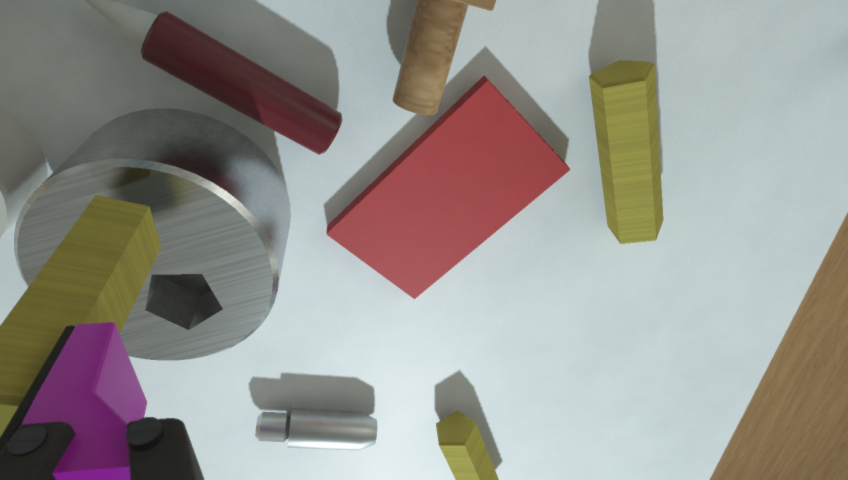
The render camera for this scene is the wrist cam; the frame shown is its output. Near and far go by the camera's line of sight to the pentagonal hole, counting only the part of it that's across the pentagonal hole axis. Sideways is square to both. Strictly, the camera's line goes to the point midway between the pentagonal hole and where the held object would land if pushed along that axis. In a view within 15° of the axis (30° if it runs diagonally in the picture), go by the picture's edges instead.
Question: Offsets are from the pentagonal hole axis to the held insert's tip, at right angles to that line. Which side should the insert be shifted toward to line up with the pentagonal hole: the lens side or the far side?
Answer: the far side
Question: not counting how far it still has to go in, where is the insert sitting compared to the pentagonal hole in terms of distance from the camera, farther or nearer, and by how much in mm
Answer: nearer, 23.3 mm
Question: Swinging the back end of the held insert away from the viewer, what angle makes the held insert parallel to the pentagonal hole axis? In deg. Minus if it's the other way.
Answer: -1
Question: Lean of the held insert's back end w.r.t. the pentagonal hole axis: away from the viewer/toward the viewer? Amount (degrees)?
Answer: away, 1°
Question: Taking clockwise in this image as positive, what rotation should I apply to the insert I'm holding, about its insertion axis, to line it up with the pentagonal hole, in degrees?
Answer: -15°
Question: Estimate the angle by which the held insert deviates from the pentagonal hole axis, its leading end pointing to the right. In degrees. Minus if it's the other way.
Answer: -1
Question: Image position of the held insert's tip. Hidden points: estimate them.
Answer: [122, 225]
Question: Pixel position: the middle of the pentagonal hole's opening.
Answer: [182, 300]
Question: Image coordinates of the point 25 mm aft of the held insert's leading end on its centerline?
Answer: [84, 289]
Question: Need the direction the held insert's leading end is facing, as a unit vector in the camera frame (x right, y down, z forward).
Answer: [-0.11, -0.57, 0.81]
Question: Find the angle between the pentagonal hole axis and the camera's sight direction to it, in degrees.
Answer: 42°
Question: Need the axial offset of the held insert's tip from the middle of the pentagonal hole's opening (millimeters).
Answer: 8.9 mm
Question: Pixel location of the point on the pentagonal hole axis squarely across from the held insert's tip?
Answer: [174, 320]
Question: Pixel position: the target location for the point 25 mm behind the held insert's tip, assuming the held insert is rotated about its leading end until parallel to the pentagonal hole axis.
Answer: [82, 286]
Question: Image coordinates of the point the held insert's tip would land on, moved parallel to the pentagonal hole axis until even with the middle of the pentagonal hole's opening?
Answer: [134, 208]
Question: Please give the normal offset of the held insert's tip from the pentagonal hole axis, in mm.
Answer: 32.0 mm
